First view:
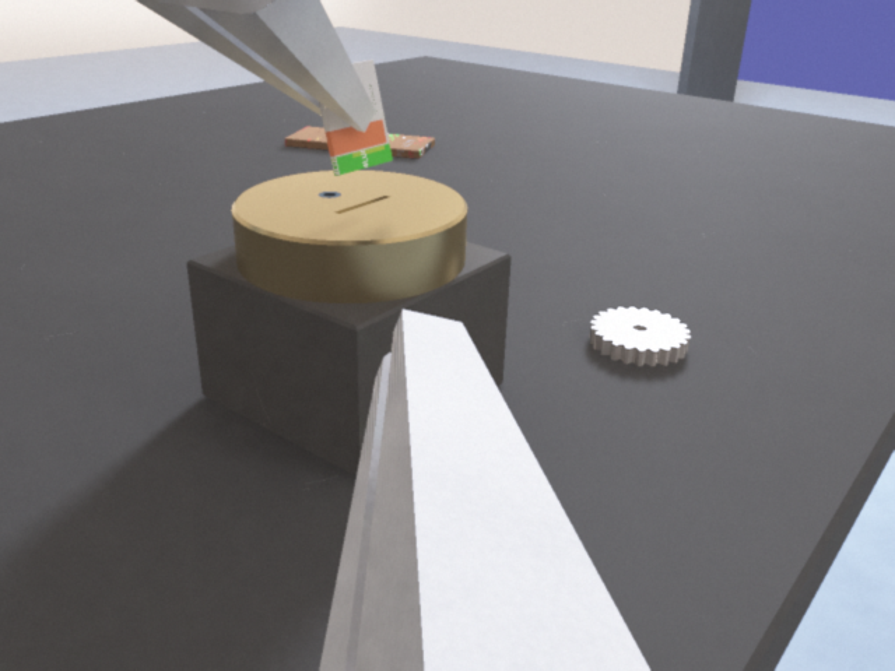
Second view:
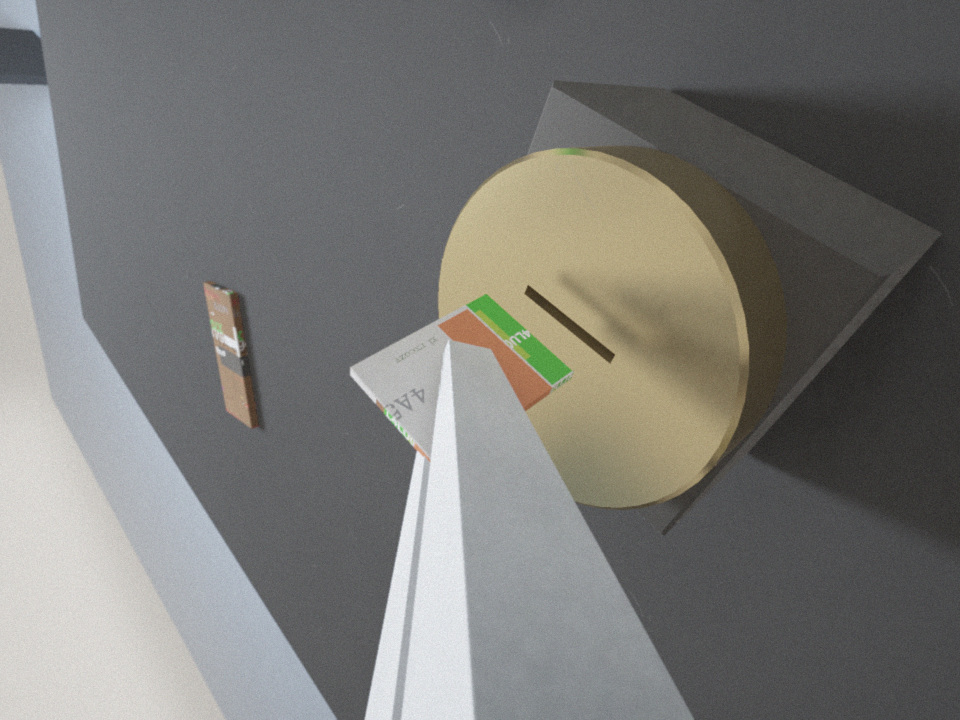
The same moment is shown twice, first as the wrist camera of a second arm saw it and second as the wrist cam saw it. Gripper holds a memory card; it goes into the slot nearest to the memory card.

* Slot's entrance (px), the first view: [363, 204]
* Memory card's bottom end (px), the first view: [364, 168]
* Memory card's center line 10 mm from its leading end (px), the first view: [358, 136]
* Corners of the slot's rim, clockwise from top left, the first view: [333, 212], [385, 195], [390, 196], [339, 214]
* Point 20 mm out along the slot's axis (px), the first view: [362, 143]
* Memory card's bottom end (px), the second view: [527, 334]
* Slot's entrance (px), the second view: [567, 322]
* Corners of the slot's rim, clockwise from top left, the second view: [527, 284], [615, 354], [610, 364], [524, 293]
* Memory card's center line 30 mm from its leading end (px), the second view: [401, 412]
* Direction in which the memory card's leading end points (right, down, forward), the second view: [0.74, -0.45, 0.50]
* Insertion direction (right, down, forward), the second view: [0.69, -0.28, 0.67]
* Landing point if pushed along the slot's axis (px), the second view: [564, 320]
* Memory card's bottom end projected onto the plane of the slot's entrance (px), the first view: [365, 203]
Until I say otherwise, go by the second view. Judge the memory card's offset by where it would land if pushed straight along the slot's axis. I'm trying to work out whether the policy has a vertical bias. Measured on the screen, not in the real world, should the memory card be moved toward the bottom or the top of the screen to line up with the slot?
Bottom
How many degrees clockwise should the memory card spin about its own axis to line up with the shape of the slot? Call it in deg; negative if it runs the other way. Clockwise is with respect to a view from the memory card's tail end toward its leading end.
-2.4
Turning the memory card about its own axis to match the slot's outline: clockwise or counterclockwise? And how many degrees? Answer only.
Counterclockwise, 2.4 deg
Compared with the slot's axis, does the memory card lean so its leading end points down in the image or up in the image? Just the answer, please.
Up
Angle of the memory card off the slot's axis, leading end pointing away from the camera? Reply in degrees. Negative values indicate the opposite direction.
-11.7
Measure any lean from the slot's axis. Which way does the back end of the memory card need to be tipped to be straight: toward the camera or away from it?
The back end needs to be tipped toward the camera.
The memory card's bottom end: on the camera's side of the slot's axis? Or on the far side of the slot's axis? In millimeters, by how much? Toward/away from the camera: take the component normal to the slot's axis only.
0 mm
